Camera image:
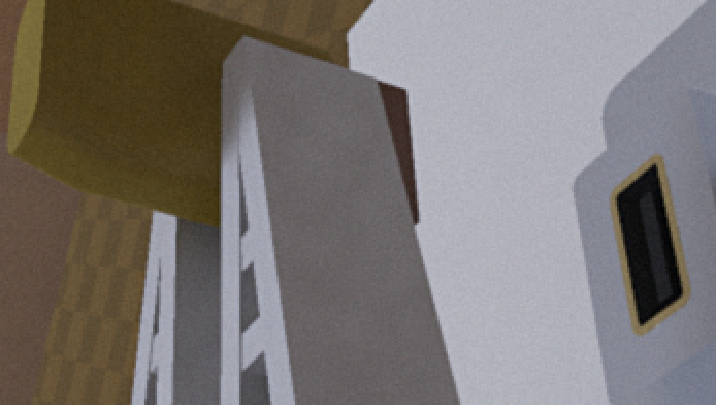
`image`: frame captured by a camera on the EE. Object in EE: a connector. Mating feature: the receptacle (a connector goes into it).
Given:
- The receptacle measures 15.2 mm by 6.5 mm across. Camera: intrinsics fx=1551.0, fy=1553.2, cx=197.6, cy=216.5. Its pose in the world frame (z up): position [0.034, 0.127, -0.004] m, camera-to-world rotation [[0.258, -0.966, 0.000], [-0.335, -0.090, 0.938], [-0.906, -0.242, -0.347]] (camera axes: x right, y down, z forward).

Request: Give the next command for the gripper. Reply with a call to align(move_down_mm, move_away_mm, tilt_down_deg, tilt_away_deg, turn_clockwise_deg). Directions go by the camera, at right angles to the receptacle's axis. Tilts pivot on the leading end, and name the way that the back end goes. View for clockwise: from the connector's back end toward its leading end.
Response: align(-0.2, 0.1, 0, 0, 0)
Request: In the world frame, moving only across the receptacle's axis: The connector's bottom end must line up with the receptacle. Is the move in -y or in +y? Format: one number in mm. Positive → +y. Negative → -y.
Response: 0.1
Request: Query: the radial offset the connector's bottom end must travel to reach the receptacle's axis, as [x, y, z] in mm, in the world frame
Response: [0.2, 0.1, 0.0]
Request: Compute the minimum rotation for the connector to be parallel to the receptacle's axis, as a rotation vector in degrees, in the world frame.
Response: [0, 0, 0]
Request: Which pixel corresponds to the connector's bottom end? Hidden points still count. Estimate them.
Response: [397, 172]
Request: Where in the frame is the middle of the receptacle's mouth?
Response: [648, 243]
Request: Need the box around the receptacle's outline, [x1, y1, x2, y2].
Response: [615, 161, 684, 328]
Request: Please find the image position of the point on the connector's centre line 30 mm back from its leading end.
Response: [83, 80]
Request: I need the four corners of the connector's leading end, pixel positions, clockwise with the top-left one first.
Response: [408, 88], [422, 223], [385, 258], [374, 125]
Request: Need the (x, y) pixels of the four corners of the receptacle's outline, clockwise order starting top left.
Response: [615, 196], [656, 161], [684, 295], [639, 328]
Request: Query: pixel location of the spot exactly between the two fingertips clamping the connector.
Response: [265, 113]
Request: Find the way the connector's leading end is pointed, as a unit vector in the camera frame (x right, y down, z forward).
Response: [0.91, 0.24, 0.35]
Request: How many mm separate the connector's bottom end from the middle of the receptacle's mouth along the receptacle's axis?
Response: 27.8 mm
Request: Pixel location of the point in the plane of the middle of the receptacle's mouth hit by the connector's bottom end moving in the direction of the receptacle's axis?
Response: [648, 245]
